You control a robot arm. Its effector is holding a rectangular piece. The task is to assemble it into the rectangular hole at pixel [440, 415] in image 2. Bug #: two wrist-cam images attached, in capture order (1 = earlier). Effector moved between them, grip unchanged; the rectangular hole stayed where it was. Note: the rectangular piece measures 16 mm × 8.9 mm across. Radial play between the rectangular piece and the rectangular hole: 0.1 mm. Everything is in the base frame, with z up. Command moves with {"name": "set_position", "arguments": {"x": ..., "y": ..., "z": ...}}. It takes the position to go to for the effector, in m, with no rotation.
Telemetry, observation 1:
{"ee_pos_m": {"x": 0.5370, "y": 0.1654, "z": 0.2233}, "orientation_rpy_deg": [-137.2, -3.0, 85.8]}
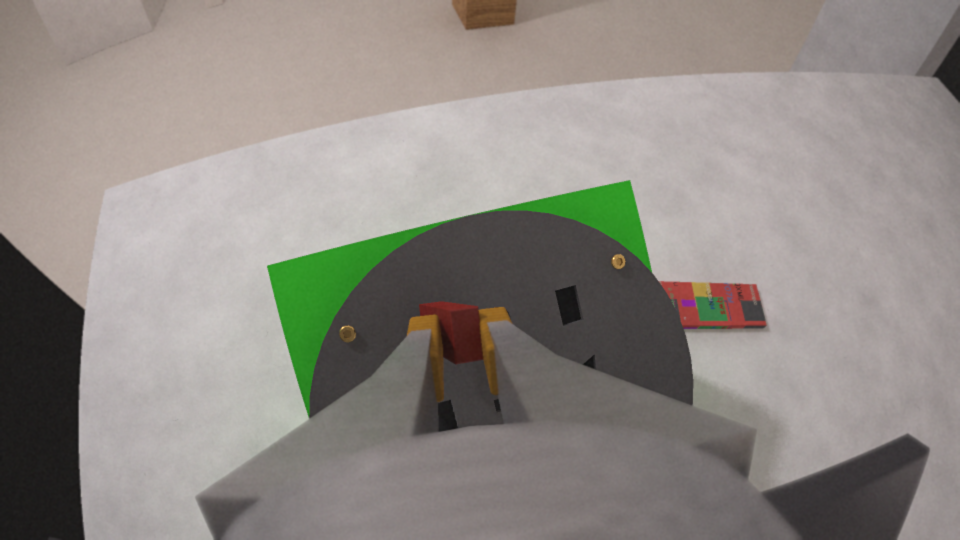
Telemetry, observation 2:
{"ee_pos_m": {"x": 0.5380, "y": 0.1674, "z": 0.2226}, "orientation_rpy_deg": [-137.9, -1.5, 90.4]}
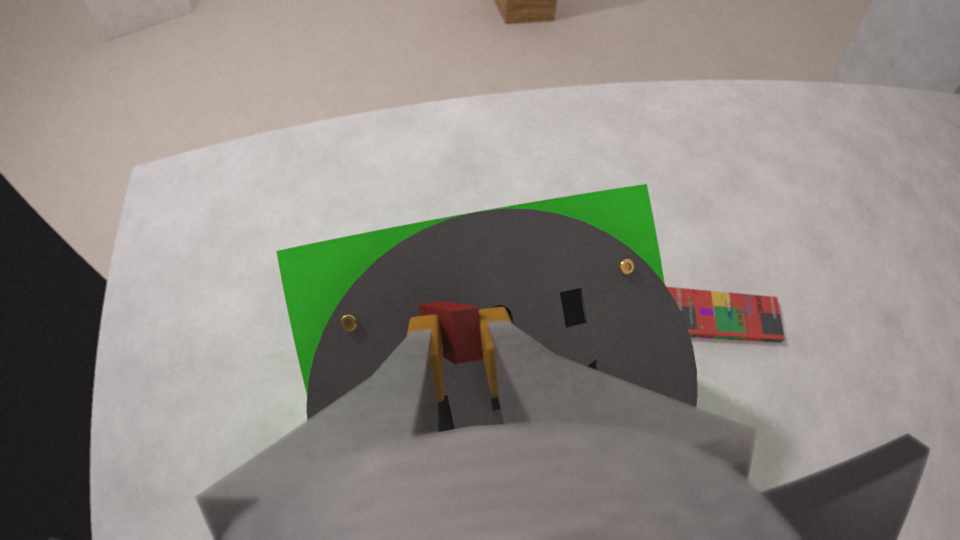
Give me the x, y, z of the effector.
{"x": 0.5380, "y": 0.1674, "z": 0.2226}
